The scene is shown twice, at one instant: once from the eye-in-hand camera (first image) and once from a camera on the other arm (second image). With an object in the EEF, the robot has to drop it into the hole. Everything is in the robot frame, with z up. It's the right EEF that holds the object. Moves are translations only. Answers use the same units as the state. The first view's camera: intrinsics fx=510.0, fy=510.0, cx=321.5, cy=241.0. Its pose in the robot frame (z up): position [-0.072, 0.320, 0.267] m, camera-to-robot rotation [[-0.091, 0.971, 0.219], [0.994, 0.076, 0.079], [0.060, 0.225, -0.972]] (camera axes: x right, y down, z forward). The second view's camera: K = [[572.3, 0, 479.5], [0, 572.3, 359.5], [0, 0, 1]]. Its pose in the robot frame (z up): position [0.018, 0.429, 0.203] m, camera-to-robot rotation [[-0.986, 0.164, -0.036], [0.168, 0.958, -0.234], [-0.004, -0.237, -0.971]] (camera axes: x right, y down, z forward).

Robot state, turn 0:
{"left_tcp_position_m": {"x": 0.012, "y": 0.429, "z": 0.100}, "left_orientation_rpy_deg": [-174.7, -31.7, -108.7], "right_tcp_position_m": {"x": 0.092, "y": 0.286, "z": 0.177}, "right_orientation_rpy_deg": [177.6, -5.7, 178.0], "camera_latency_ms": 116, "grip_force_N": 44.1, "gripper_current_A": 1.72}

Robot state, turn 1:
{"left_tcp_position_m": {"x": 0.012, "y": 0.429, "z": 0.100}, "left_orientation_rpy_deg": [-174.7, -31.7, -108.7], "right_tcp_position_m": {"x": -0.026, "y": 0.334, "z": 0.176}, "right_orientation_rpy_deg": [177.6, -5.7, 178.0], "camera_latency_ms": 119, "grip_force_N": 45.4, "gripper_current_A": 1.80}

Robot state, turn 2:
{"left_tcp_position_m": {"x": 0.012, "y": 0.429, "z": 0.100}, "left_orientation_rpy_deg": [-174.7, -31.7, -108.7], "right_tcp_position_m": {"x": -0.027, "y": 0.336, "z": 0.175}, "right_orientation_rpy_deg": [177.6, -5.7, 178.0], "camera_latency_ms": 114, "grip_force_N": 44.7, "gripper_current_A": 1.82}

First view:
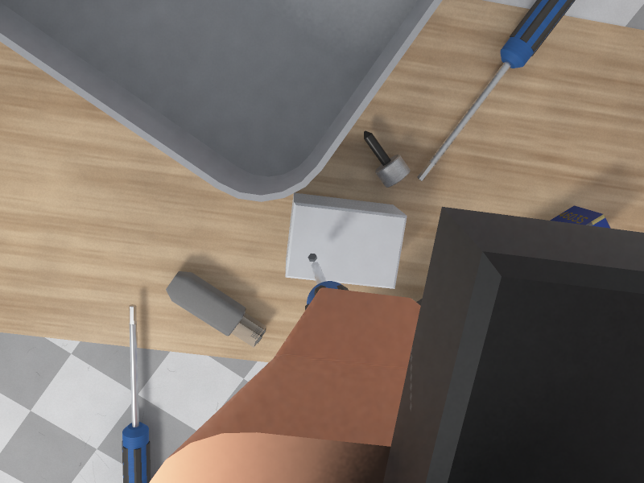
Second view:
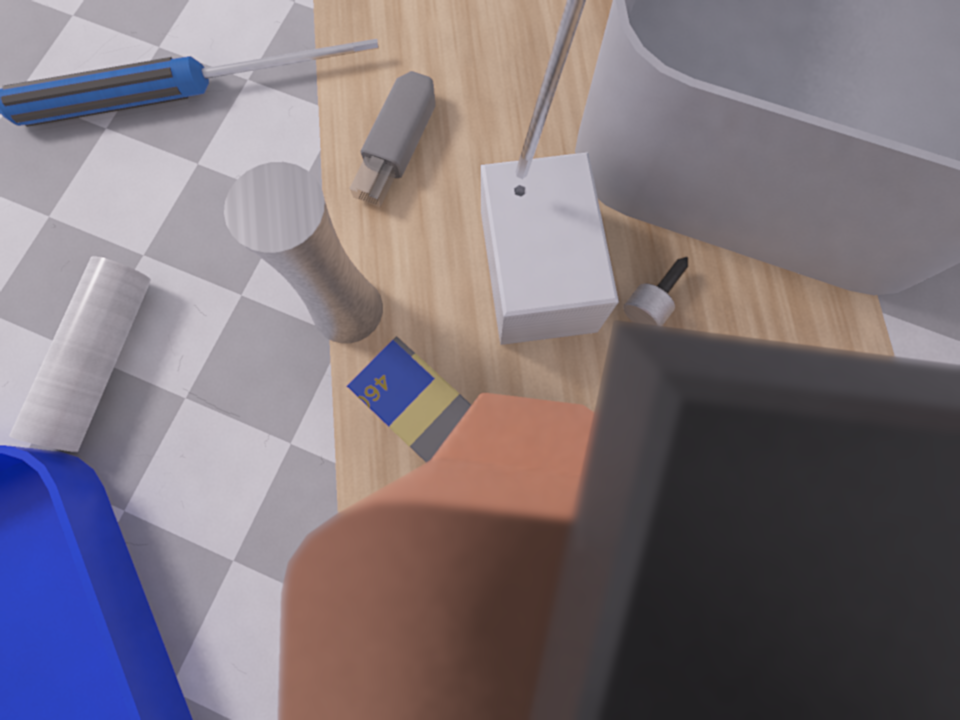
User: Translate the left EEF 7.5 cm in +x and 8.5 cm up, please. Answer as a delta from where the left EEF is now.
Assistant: {"x": 0.075, "y": 0.000, "z": 0.085}
